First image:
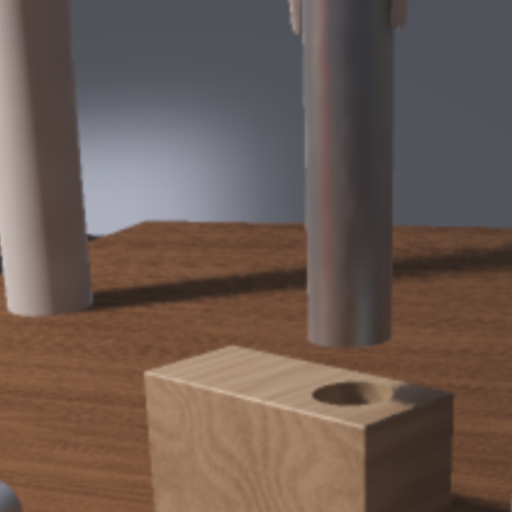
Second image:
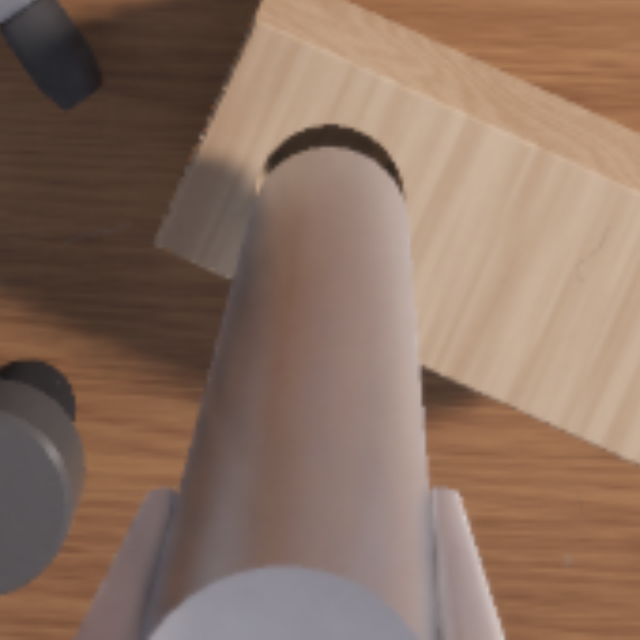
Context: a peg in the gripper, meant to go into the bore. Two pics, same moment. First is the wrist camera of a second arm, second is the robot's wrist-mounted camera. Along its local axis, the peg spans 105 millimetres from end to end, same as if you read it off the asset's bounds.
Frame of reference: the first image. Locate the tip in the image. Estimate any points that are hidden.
(349, 337)
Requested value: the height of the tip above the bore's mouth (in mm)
16
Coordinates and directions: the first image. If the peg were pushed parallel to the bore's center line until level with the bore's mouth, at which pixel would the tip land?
(350, 394)
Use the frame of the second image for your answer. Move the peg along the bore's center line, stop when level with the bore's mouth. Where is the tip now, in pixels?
(332, 191)
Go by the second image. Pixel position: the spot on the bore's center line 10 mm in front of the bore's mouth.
(327, 221)
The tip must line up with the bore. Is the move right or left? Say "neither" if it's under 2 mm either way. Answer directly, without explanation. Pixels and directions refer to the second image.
neither
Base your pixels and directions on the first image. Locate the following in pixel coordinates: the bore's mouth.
(352, 393)
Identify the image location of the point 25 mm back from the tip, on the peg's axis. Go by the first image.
(349, 243)
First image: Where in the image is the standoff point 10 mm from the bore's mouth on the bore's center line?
(352, 358)
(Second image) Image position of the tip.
(328, 227)
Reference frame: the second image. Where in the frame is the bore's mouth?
(329, 199)
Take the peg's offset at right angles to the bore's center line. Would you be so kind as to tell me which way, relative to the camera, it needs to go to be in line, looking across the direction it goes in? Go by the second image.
Away from the camera
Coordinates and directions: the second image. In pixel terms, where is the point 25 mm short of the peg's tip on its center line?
(322, 294)
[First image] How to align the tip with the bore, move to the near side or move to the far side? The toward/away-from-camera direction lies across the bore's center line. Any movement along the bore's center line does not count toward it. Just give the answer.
Far side
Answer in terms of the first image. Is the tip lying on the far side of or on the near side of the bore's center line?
Near side
